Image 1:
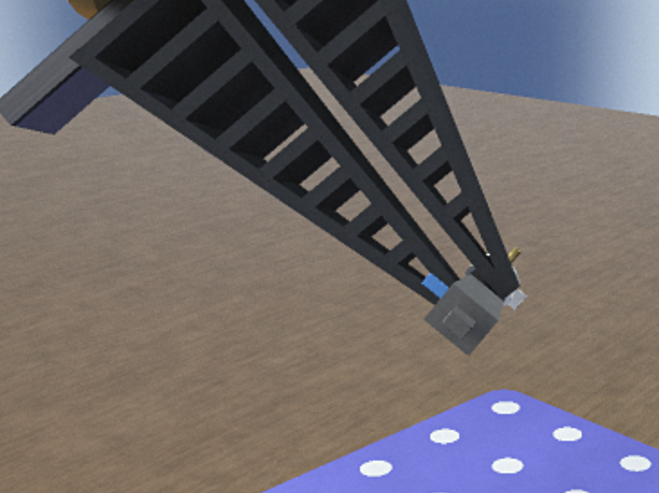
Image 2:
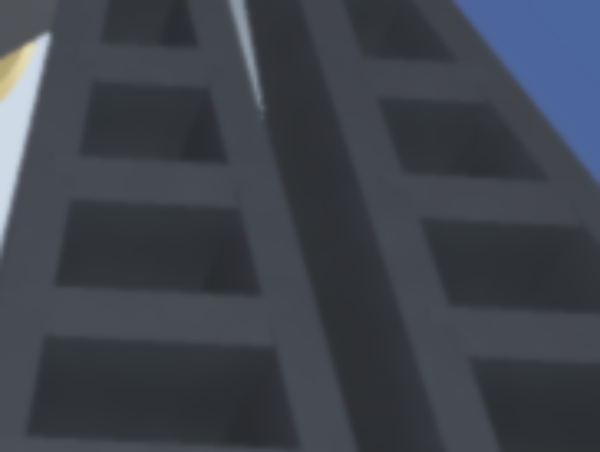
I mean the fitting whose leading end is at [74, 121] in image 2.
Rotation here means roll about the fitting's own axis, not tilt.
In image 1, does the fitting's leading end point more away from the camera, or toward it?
toward

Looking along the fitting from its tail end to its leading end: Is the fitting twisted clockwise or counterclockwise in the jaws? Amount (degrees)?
11 degrees clockwise
